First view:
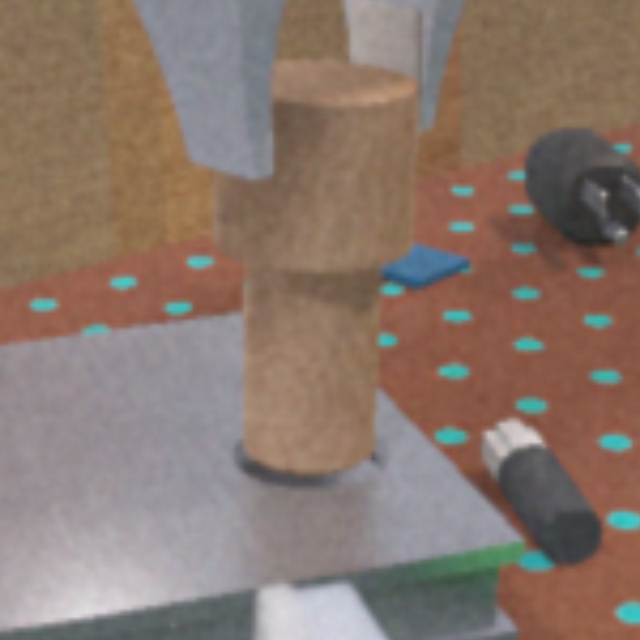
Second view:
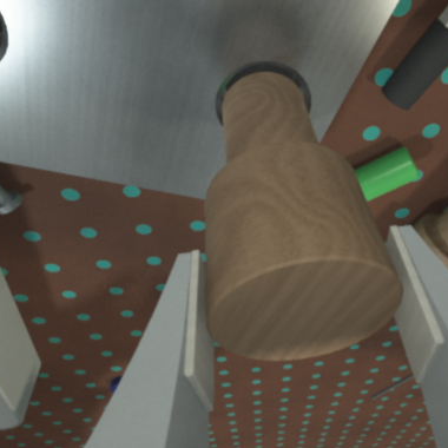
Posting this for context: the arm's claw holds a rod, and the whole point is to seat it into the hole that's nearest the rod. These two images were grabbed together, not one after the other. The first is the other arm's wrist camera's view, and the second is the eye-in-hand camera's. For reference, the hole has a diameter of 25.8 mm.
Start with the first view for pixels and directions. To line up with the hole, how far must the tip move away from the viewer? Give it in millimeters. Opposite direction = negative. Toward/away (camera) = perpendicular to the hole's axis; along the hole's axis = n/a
0.1
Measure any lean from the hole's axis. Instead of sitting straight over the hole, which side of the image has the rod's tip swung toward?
Left
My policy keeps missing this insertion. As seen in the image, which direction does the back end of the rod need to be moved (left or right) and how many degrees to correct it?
Left, 2 degrees
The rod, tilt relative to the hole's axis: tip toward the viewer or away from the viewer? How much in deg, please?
toward, 1°
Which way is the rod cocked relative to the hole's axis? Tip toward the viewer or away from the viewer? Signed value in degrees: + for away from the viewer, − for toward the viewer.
-1
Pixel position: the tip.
(308, 450)
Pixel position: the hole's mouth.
(310, 453)
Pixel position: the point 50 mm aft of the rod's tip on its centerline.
(314, 193)
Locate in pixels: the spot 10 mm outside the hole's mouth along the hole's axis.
(310, 404)
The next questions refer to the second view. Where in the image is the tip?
(262, 106)
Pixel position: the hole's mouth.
(263, 106)
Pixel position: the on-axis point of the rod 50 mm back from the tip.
(288, 231)
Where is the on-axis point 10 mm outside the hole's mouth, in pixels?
(266, 124)
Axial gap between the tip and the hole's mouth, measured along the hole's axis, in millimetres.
0.6 mm
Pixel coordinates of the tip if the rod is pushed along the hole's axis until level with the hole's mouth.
(262, 105)
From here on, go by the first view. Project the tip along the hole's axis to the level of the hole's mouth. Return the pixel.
(308, 453)
